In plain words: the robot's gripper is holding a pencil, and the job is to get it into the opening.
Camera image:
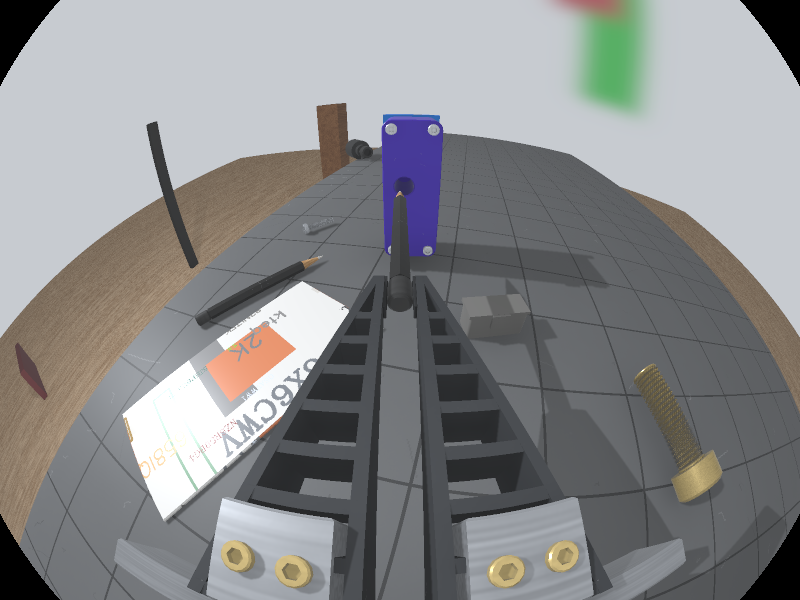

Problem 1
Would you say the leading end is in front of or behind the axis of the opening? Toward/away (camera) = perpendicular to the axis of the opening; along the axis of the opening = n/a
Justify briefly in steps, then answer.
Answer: Leading end at (400, 191), opening at (404, 186)
Gap along the axis ≈ 2.0 mm
Pushed straight in, it lands at (400, 190)
Its miss has a component of 3.8 px away from the viewer
Scale that way ≈ 1.56 px/mm
Offset = 3.8 / 1.56 = 2.4 mm
Answer: Behind

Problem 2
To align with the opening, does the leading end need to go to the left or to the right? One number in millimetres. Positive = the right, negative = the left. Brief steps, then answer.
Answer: Leading end at (400, 191), opening at (404, 186)
Gap along the axis ≈ 2.0 mm
Pushed straight in, it lands at (400, 190)
Its miss has a component of 3.9 px to the left
Scale that way ≈ 1.68 px/mm
Offset = 3.9 / 1.68 = 2.3 mm
Answer: +2.3

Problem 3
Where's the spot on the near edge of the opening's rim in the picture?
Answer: (404, 177)

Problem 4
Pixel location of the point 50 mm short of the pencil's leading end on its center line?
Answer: (400, 226)

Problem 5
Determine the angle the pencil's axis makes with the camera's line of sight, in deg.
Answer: 18°

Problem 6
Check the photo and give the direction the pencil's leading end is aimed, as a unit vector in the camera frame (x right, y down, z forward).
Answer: [0.00, -0.64, 0.76]
